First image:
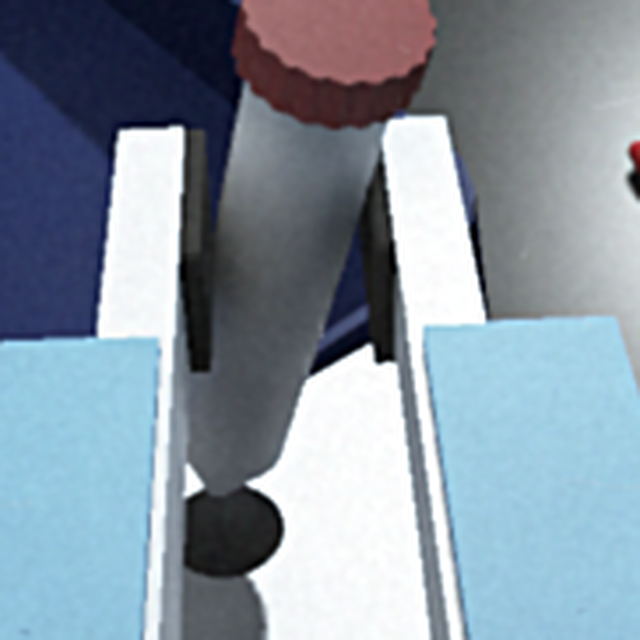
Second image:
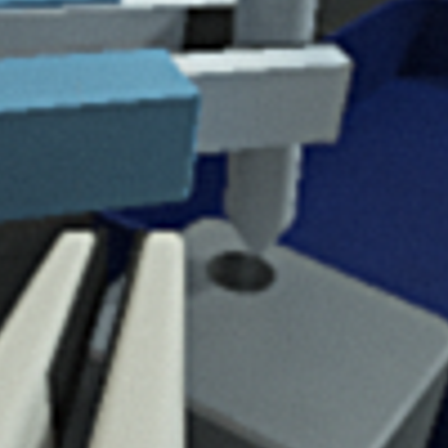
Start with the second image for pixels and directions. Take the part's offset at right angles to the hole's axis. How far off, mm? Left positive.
-2.7 mm
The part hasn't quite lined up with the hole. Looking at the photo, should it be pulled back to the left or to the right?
It should be pulled back to the left.
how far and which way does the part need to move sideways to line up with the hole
2.7 mm left
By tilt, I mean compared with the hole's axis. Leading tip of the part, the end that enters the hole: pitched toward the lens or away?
Away
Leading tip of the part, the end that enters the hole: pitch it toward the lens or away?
Toward the lens
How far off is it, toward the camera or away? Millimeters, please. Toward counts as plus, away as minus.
-2.6 mm
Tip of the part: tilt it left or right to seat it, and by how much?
Left by 4°
